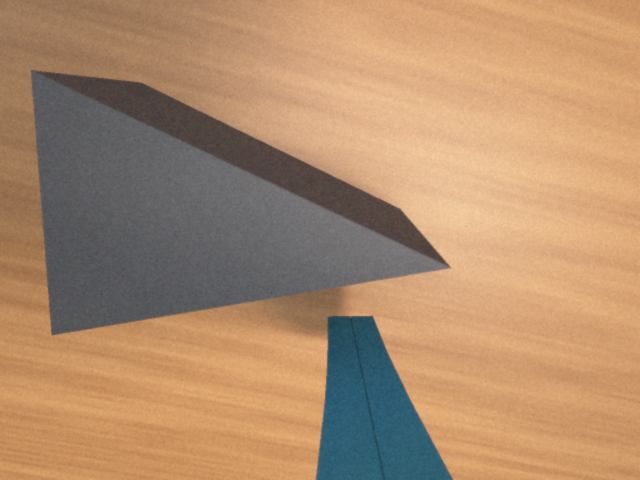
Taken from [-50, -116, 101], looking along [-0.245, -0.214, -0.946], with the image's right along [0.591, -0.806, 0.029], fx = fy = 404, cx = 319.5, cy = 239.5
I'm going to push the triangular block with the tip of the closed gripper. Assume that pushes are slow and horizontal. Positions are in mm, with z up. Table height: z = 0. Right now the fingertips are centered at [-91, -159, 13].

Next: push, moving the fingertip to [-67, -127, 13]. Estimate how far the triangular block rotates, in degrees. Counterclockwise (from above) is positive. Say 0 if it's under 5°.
32

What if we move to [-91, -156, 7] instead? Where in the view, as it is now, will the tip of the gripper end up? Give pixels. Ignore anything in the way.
[338, 326]

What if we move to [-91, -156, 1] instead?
[335, 315]

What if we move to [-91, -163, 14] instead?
[362, 353]
